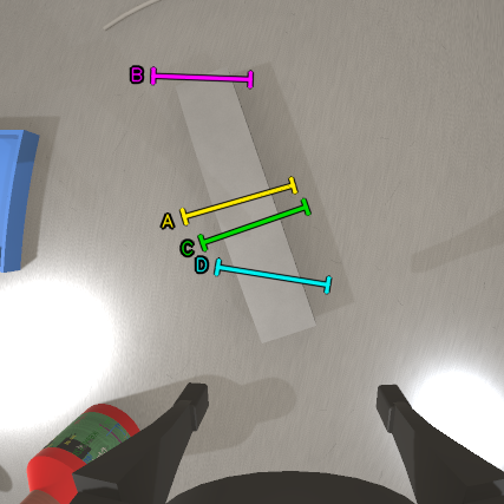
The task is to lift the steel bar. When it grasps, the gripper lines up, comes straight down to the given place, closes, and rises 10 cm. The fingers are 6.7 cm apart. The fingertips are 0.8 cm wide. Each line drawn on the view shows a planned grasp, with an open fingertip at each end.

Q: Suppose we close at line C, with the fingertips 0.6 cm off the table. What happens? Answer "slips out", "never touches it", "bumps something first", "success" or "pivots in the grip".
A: success
